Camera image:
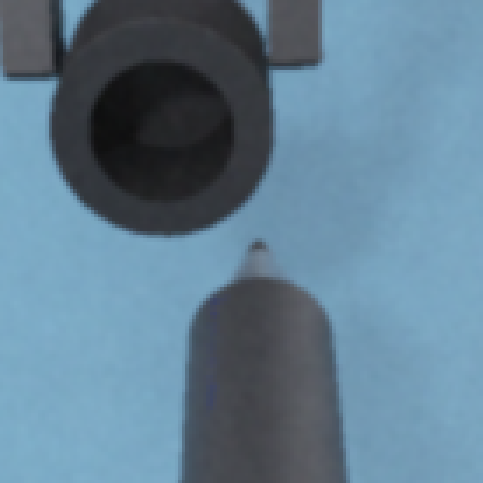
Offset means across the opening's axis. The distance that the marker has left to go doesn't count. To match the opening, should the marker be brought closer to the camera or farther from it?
Closer
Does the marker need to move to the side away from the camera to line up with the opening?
No
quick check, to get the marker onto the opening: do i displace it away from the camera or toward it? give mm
toward the camera, 15 mm
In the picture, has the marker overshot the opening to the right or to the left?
It has overshot to the right.
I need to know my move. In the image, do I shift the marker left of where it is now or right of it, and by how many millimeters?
Left of it, 14 mm
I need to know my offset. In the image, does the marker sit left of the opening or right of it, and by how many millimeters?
Right of it, 14 mm
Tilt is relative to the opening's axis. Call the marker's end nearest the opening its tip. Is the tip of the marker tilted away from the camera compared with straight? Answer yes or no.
no
